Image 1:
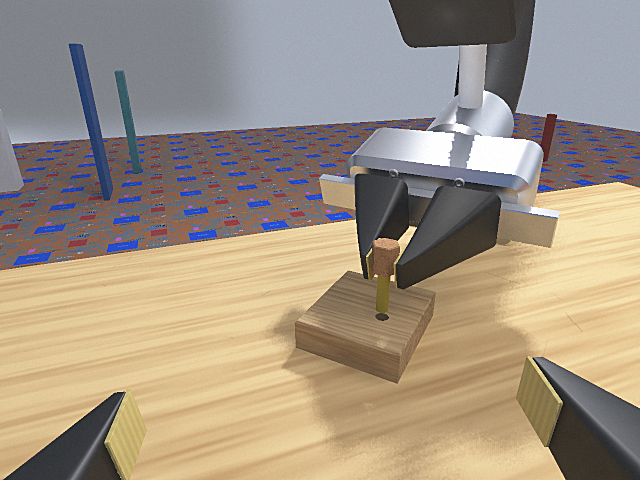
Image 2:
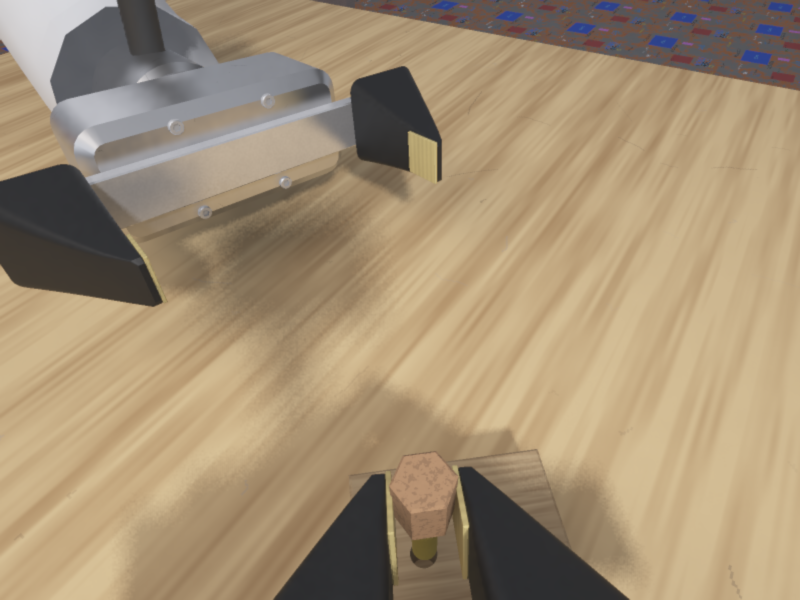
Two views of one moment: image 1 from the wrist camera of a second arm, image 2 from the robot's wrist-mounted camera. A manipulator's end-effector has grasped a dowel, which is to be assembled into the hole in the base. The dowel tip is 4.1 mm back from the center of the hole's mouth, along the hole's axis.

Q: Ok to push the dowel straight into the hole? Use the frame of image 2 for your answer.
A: Yes. It's lined up and straight, so guide it straight in.
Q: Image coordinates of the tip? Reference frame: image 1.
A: (381, 309)
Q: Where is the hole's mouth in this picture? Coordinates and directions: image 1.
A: (381, 316)
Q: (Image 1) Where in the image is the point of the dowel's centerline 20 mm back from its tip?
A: (384, 272)
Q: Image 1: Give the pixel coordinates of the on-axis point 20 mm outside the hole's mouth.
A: (384, 280)
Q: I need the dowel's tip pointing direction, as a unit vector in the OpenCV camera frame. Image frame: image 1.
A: [0.00, 0.91, 0.41]
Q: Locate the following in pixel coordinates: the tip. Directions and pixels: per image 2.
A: (424, 546)
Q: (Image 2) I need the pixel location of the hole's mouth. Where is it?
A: (423, 553)
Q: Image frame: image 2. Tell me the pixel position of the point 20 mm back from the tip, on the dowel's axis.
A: (424, 511)
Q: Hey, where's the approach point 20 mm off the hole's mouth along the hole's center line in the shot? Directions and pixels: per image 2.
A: (423, 520)
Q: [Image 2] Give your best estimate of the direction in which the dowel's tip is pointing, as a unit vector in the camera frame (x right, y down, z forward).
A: [0.03, 0.69, 0.72]
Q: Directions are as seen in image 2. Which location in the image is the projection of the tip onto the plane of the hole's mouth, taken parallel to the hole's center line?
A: (424, 552)
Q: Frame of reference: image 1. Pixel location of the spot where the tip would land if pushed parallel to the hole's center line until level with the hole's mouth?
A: (381, 316)
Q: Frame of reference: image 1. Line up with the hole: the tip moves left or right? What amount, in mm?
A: 0.3 mm right
